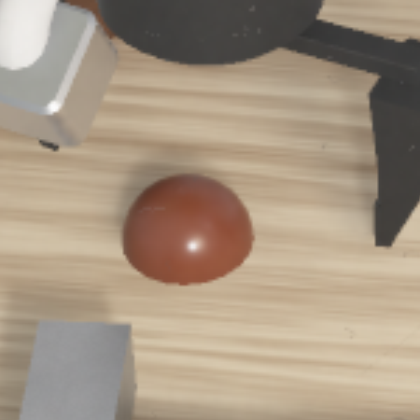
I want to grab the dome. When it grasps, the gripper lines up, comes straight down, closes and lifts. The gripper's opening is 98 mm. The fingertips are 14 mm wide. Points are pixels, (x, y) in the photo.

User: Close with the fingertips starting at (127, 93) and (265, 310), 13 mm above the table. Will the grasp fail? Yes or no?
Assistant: Yes
